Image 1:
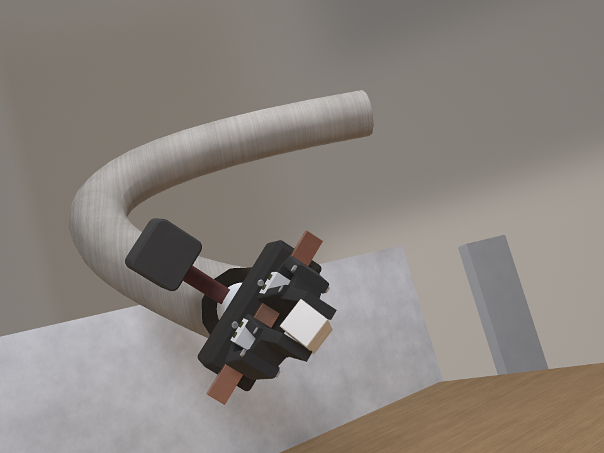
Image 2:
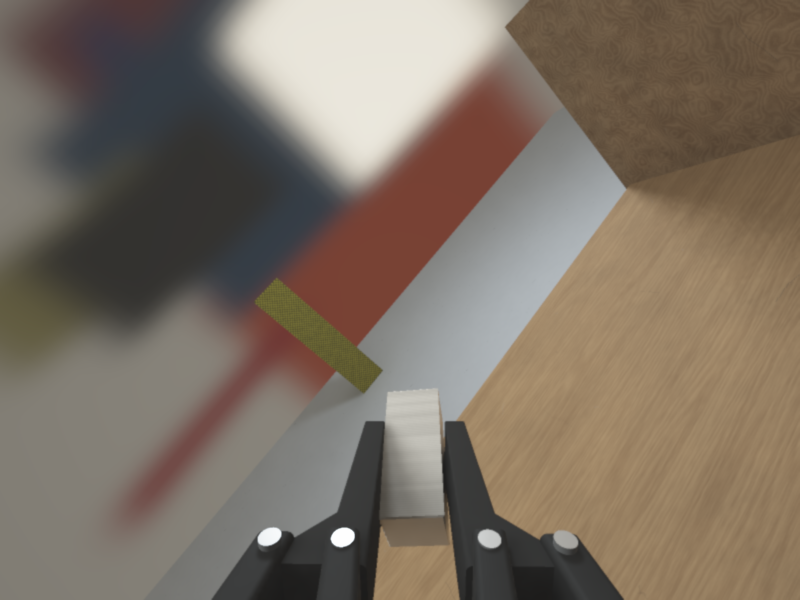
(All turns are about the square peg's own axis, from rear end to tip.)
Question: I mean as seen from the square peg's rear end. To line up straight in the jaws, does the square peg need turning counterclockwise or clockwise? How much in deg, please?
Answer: clockwise, 7°
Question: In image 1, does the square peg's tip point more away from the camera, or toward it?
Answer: toward
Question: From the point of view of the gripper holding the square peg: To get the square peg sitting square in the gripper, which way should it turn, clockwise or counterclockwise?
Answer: clockwise
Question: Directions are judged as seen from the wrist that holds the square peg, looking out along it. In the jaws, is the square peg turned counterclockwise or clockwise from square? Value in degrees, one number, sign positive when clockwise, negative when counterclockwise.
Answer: -7
